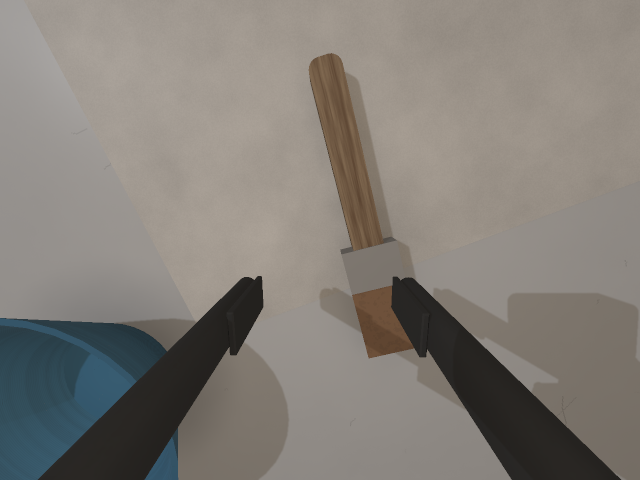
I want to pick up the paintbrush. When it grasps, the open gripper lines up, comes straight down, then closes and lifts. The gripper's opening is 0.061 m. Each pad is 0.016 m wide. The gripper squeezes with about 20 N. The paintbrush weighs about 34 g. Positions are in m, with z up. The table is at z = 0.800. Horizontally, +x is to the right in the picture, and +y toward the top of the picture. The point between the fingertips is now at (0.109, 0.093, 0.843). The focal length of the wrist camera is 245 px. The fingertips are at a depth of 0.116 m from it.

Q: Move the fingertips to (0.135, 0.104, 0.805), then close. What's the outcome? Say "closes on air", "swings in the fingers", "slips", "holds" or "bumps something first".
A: holds
